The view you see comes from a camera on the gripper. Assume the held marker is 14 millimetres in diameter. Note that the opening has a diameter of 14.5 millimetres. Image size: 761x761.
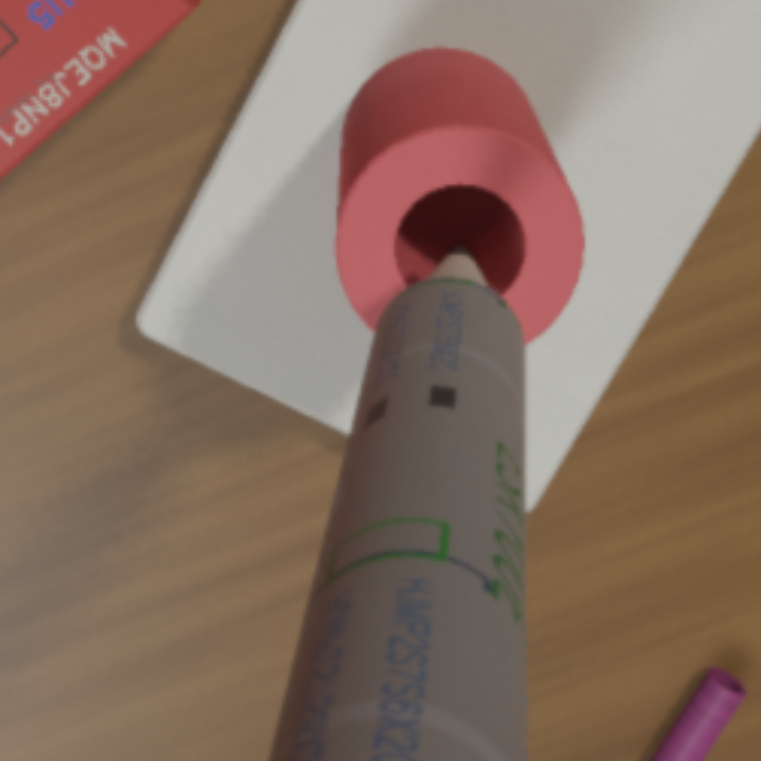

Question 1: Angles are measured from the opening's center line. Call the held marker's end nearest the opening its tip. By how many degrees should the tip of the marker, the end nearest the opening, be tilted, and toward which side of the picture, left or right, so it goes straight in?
5° to the left
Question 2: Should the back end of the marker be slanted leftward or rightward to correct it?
It should be slanted rightward.
